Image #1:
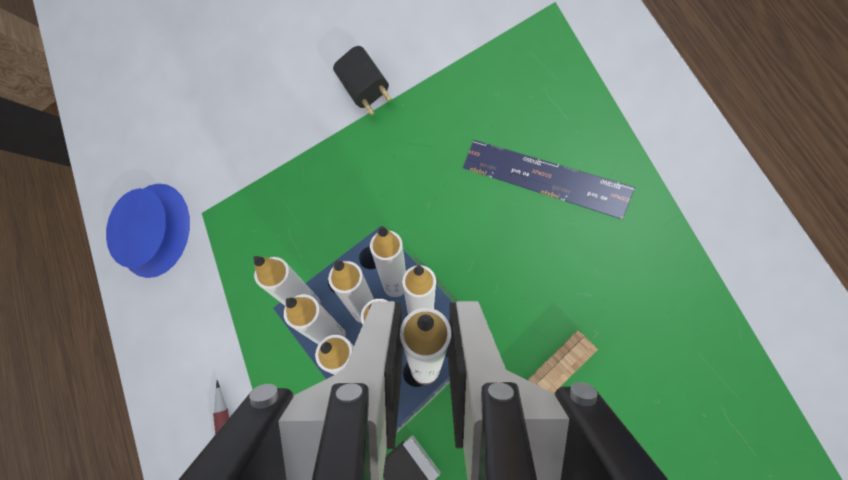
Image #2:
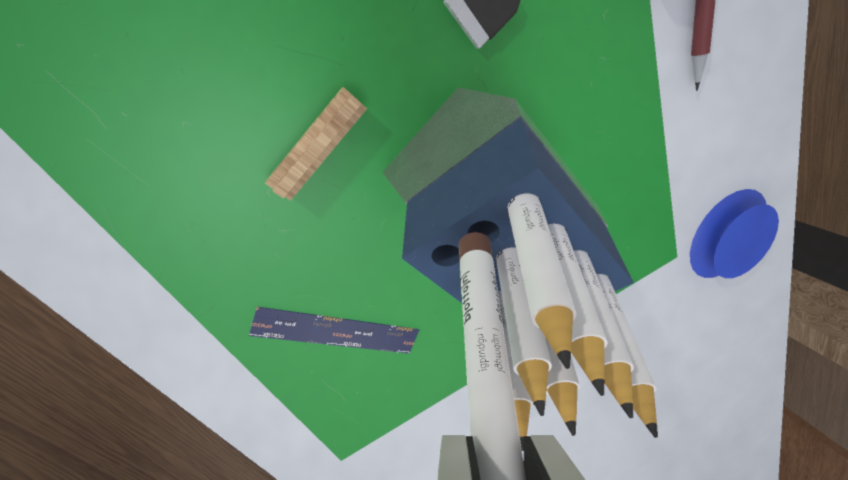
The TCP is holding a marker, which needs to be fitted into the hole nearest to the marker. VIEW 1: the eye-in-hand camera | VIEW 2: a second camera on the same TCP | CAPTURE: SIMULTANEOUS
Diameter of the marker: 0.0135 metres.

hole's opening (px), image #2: (483, 232)
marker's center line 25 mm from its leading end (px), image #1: (425, 364)
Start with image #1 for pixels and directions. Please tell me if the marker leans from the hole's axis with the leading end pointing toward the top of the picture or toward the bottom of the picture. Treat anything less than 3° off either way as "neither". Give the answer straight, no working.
neither
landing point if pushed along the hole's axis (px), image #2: (473, 233)
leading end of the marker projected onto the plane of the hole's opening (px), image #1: (425, 371)
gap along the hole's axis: 6.1 mm
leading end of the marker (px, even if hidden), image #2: (474, 242)
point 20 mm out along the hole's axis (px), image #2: (487, 265)
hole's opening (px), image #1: (416, 372)
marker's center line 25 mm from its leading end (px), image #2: (479, 287)
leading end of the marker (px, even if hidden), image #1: (425, 370)
